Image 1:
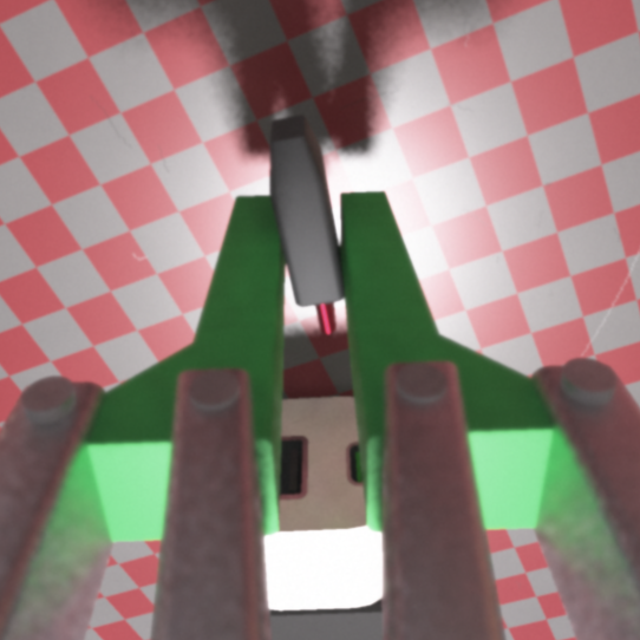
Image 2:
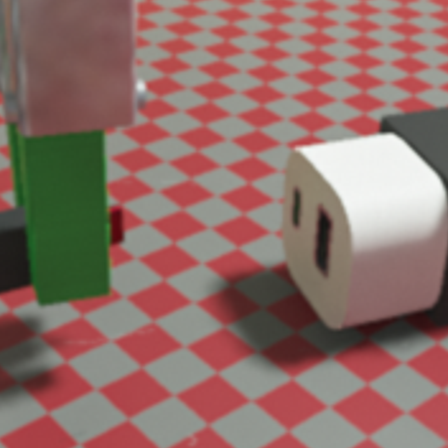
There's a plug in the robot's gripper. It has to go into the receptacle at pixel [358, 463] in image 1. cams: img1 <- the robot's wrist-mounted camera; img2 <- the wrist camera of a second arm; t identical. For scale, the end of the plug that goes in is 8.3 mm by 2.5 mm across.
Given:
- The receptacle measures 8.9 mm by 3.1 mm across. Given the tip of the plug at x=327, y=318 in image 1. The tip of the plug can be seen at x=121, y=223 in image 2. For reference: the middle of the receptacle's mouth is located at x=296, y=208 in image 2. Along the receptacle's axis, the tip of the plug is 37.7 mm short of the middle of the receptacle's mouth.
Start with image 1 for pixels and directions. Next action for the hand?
Swing the plug's back end 5.6 degrees to the right, pivoting on its tip. Shift the plug 3.2 mm to the right and 5.6 mm away from the viewer. Then guide it straight in.
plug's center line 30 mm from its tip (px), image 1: x=289, y=136
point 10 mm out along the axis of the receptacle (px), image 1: x=355, y=423
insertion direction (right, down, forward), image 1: [0.09, 0.88, 0.46]
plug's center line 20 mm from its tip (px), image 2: x=16, y=248
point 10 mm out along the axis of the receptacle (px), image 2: x=251, y=216
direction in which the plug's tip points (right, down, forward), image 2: [0.86, -0.26, 0.44]
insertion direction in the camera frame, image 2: [0.91, -0.19, 0.38]
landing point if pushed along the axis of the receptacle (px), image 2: x=304, y=191
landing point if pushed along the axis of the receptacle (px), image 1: x=342, y=489
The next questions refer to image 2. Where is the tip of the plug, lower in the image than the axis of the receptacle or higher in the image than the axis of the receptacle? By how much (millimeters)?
higher, 3.0 mm
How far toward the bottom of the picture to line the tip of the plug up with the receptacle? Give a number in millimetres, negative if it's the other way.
+3.0
